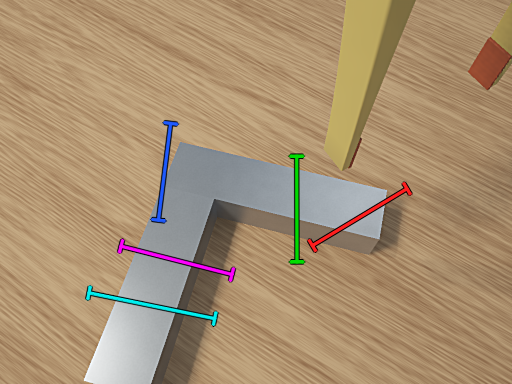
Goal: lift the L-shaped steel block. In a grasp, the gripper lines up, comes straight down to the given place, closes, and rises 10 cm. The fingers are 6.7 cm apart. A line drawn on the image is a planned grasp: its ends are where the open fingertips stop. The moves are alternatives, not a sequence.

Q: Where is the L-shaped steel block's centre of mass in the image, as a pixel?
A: (223, 237)

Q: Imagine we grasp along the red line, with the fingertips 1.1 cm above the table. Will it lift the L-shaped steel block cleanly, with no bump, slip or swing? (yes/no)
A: no

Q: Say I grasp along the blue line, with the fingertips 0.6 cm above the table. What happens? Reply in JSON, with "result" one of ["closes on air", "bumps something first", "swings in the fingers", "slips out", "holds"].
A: {"result": "bumps something first"}
